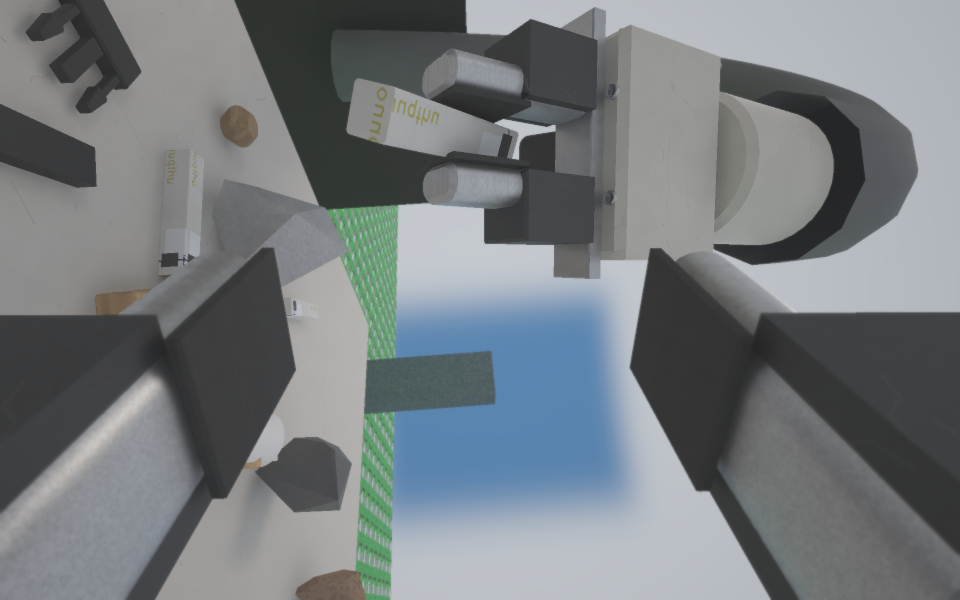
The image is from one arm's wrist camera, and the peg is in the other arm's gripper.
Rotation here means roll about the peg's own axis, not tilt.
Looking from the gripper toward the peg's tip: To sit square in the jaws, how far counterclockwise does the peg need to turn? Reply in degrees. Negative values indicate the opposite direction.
-19.2
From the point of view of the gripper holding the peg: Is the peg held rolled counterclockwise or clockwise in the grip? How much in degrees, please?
19.2° counterclockwise
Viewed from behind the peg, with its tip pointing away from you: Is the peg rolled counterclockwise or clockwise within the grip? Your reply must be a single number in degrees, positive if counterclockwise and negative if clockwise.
19.2
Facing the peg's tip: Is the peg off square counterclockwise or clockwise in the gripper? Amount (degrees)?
19.2° clockwise
